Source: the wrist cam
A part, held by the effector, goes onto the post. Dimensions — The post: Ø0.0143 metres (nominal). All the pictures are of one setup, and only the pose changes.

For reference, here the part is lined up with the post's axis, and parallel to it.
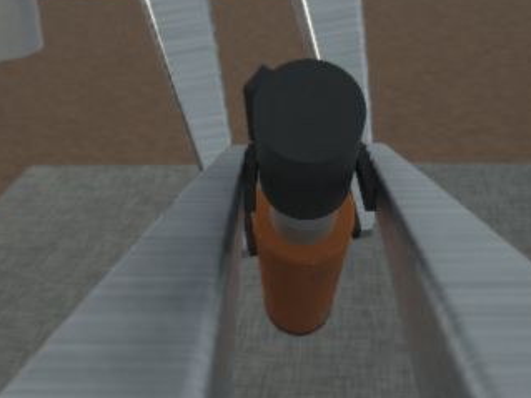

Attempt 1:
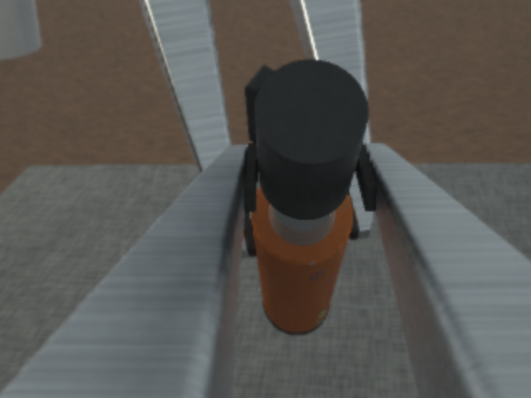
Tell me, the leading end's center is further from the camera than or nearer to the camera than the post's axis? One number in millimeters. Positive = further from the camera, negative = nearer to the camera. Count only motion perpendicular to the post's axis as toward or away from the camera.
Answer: -0.2

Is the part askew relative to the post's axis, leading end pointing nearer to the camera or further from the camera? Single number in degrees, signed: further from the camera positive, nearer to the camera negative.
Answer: 0
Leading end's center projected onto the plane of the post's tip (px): (303, 191)

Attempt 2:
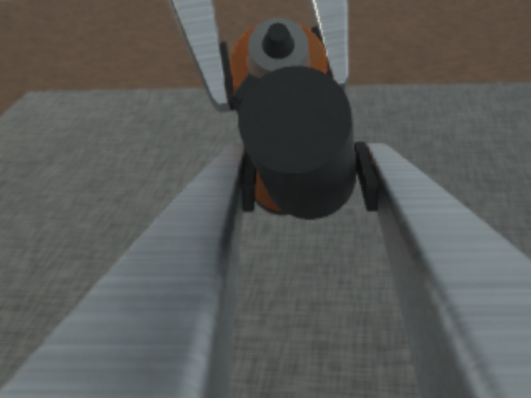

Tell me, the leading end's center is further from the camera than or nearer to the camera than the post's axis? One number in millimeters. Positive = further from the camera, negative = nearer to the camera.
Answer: -31.3

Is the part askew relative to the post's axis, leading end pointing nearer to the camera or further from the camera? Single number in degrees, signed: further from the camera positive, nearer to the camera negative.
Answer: 0
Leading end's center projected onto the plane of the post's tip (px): (309, 179)

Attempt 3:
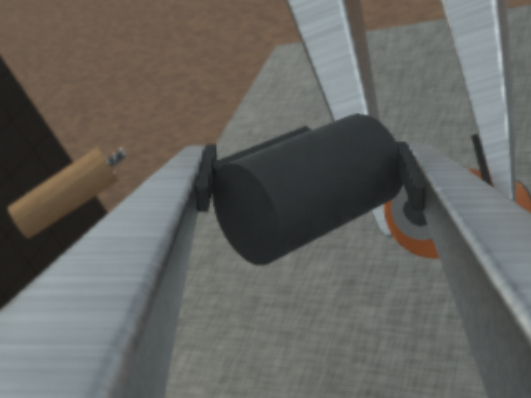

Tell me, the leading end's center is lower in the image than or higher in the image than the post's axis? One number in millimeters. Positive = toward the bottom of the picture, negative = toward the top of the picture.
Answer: -9.5

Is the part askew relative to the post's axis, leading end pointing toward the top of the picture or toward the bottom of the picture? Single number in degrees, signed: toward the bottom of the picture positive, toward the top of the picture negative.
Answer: -20
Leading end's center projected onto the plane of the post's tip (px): (404, 163)

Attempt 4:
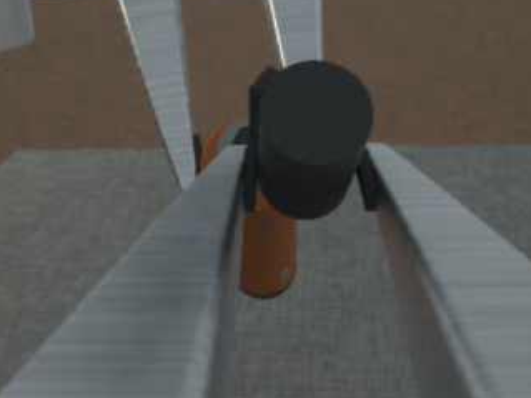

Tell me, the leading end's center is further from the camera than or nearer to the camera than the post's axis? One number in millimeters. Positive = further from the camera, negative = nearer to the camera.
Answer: -11.8

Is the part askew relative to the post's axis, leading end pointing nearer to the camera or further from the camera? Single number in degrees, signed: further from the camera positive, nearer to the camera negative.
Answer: 1
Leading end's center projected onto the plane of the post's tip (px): (302, 189)

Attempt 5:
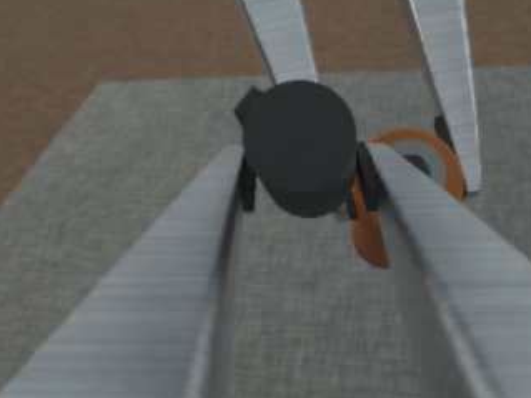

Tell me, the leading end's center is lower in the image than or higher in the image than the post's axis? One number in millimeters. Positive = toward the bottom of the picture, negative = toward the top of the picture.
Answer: 0.6

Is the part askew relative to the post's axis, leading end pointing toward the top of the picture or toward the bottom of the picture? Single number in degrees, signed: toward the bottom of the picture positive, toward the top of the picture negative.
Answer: 0
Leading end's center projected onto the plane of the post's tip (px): (309, 171)

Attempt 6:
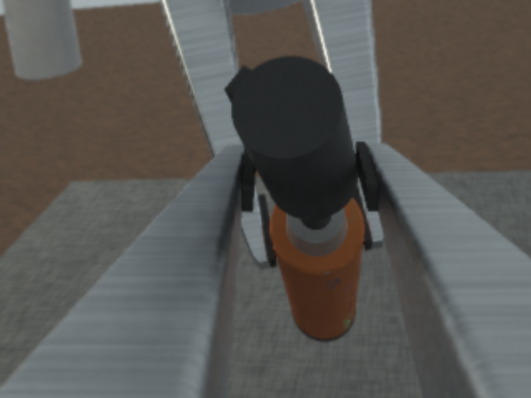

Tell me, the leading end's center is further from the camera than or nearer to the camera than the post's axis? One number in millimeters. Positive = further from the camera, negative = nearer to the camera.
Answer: -1.9

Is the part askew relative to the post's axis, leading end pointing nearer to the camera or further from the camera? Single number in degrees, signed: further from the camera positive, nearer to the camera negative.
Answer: -1
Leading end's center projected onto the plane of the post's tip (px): (315, 214)

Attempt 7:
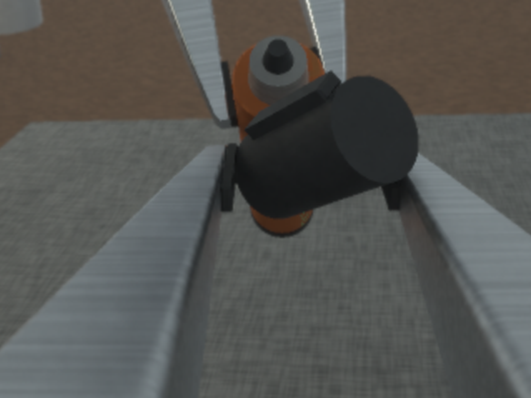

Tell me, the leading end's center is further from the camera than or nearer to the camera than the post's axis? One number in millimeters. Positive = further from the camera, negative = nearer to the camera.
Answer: -31.7

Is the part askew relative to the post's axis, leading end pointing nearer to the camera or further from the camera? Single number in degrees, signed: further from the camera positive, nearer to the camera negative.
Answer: 5
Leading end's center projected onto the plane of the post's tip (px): (274, 189)
